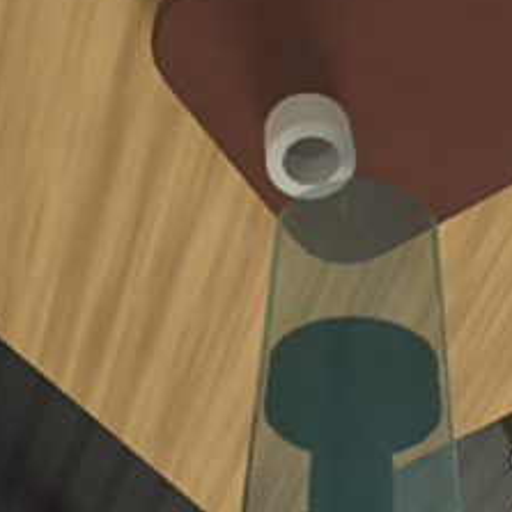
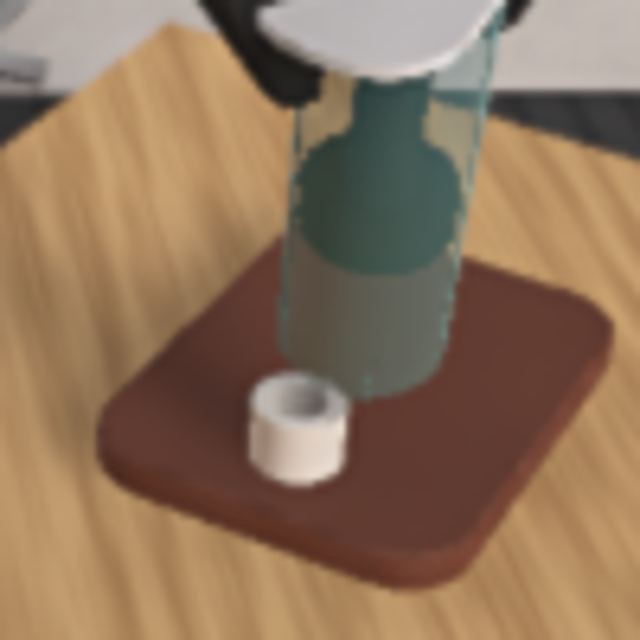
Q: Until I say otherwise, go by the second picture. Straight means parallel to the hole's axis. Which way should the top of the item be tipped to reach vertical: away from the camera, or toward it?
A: away
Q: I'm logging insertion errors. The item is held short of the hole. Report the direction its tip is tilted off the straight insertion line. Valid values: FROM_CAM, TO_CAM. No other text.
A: FROM_CAM
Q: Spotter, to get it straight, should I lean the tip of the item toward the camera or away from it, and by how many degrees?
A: Toward the camera, 13°
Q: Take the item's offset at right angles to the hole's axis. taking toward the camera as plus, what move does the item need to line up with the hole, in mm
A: +1 mm
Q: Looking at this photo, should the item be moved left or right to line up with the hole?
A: It should be moved left.
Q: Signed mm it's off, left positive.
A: -7 mm
